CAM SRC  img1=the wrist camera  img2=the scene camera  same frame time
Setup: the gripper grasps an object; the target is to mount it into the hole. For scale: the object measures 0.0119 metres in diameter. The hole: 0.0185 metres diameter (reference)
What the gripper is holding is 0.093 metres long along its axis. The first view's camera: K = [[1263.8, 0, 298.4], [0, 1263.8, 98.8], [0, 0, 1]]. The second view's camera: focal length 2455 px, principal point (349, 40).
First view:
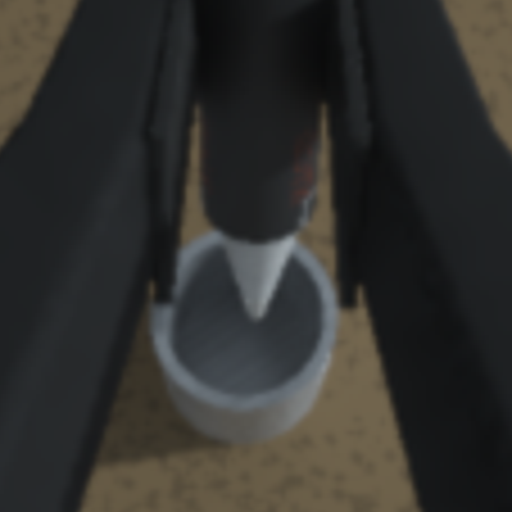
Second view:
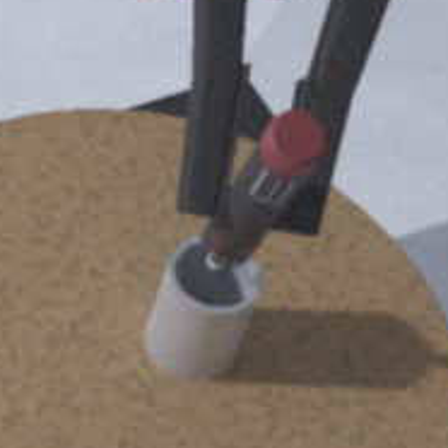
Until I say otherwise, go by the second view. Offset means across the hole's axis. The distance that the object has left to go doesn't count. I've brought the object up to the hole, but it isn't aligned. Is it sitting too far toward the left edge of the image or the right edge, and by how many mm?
The left edge, 1.3 mm

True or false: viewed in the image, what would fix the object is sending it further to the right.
True

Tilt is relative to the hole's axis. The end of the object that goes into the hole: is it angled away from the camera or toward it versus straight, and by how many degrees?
Away from the camera, 21.2°

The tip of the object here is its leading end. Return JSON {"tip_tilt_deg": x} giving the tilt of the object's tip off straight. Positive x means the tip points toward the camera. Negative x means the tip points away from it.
{"tip_tilt_deg": -21.2}
